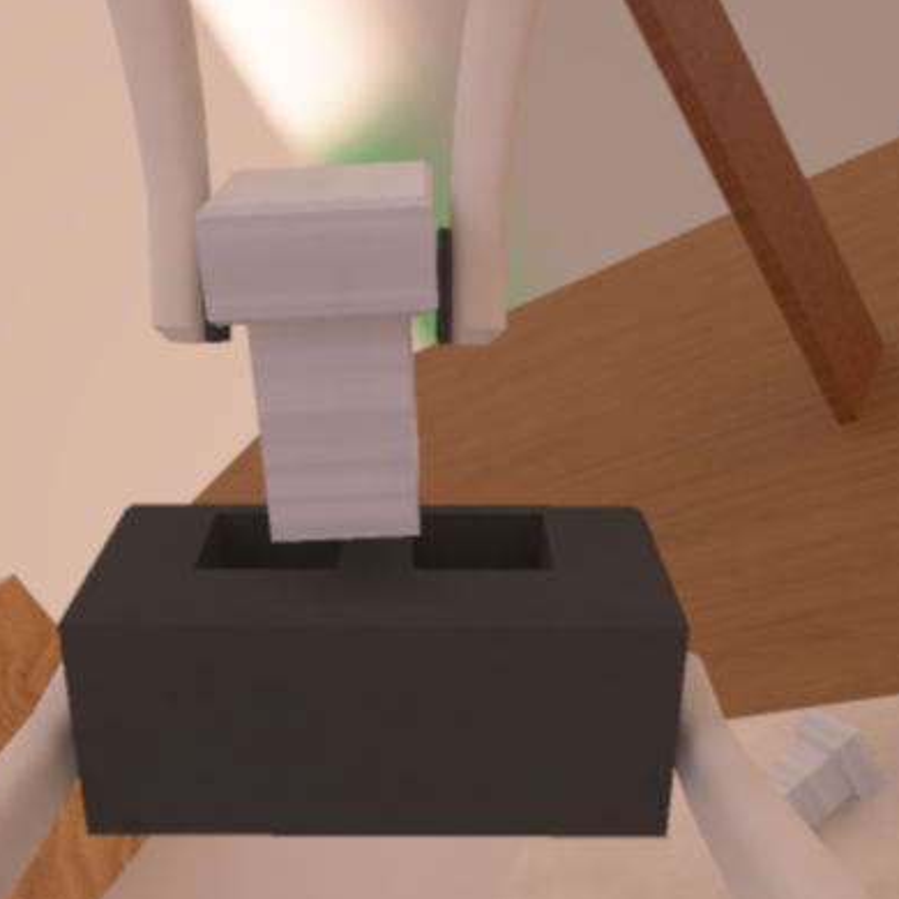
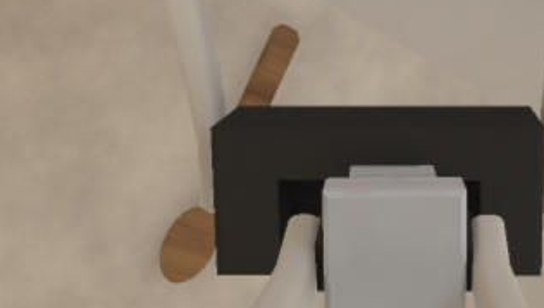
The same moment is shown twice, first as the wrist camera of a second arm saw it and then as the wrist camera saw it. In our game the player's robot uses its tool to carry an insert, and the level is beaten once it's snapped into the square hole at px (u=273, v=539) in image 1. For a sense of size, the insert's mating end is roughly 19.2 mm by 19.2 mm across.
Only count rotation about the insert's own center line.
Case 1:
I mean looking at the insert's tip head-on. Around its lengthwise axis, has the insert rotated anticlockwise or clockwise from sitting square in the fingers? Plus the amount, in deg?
0.0 deg
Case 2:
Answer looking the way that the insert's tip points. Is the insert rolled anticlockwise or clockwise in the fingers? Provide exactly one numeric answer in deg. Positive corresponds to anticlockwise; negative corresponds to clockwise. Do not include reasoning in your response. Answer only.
0.0
